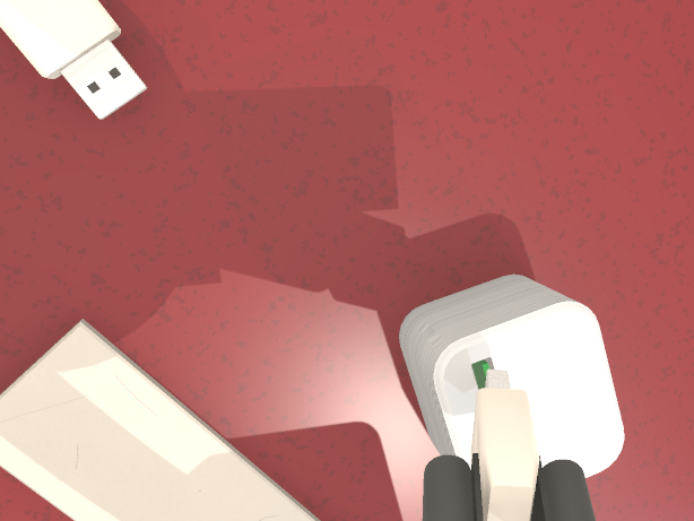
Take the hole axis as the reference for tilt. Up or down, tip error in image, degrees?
Up 15°

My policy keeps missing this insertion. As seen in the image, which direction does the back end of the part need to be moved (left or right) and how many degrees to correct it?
Right, 14 degrees

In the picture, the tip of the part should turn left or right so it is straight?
left

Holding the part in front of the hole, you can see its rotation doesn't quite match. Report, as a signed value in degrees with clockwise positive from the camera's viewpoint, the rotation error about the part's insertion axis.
+18 degrees

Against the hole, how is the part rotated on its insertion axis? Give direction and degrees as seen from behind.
Clockwise 18°

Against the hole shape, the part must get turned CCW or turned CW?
CCW
